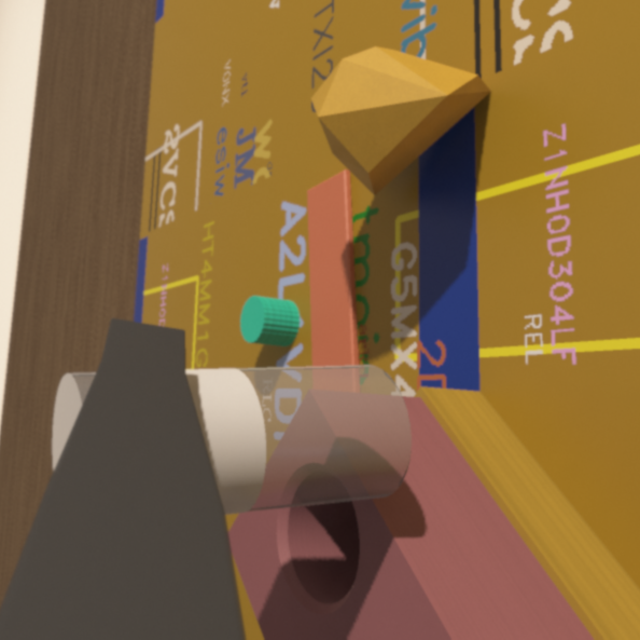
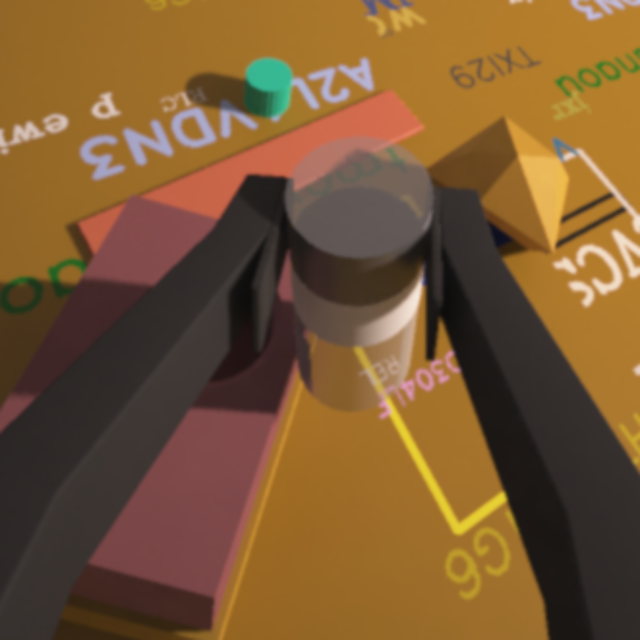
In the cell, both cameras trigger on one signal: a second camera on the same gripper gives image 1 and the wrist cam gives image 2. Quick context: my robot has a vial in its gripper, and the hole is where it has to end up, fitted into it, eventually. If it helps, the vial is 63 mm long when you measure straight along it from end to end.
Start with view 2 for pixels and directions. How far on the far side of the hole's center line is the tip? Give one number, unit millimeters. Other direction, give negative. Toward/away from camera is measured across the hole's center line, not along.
-6
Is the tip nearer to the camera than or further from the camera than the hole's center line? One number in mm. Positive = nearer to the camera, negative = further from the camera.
6
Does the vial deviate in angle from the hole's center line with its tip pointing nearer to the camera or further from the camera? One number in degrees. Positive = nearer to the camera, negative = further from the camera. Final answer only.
1
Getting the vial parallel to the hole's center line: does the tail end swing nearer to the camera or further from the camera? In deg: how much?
Nearer, 1°
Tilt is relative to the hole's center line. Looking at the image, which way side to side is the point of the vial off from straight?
Right
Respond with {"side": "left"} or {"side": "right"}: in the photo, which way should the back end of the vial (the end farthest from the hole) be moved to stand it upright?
{"side": "right"}
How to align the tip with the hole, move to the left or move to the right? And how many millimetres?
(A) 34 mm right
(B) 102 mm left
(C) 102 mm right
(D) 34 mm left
D
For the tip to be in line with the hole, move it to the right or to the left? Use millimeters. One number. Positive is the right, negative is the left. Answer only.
-34
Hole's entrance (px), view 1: x=314, y=536
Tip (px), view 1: x=375, y=429
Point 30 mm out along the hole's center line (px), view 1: x=197, y=539
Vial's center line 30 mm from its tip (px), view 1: x=242, y=438
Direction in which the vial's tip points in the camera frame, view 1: [0.92, 0.03, 0.39]
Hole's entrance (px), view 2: x=214, y=318
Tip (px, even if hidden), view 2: x=354, y=355
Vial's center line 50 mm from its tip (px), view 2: x=358, y=235
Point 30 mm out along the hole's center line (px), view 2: x=216, y=252
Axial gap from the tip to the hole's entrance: 3 mm
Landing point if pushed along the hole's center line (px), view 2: x=352, y=360
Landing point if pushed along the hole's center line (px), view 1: x=386, y=430
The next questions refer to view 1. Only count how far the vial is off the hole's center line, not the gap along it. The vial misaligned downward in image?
No
